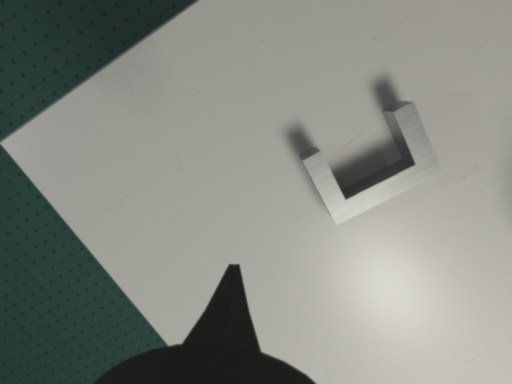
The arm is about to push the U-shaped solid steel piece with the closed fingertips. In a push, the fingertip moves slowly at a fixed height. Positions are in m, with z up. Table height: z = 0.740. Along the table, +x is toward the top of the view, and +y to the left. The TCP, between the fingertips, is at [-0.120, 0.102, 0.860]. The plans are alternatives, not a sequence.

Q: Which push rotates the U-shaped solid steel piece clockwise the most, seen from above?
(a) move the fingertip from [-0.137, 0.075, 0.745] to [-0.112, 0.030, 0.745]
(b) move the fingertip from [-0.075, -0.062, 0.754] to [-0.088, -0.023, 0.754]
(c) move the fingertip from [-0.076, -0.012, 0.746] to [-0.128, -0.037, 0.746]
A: (c)

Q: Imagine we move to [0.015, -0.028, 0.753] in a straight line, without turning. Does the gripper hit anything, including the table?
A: No

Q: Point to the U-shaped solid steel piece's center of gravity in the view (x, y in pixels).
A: [371, 171]

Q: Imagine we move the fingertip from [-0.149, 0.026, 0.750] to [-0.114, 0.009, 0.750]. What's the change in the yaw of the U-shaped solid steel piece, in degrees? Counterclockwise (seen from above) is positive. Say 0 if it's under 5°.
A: -13

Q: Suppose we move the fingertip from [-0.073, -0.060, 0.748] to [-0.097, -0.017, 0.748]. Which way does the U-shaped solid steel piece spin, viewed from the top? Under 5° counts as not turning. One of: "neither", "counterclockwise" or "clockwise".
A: clockwise

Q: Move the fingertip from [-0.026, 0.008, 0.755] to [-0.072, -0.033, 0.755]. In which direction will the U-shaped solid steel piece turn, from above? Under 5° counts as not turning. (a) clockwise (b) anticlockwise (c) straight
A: a

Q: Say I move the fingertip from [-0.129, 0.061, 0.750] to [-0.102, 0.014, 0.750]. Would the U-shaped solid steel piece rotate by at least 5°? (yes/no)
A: no

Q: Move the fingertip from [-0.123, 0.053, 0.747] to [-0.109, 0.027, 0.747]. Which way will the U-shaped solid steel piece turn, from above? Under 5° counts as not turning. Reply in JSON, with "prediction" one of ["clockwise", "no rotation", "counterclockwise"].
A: {"prediction": "no rotation"}

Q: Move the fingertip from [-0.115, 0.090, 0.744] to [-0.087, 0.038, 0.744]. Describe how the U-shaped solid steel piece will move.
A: It slides, and turns clockwise by about 10° (seen from above).
